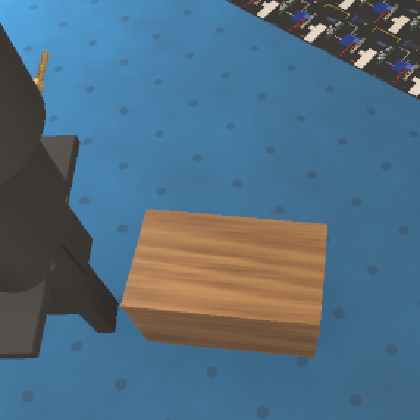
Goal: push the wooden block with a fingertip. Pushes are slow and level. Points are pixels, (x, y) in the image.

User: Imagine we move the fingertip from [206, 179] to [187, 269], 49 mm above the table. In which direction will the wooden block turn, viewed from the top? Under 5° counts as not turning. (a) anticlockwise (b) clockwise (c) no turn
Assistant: a
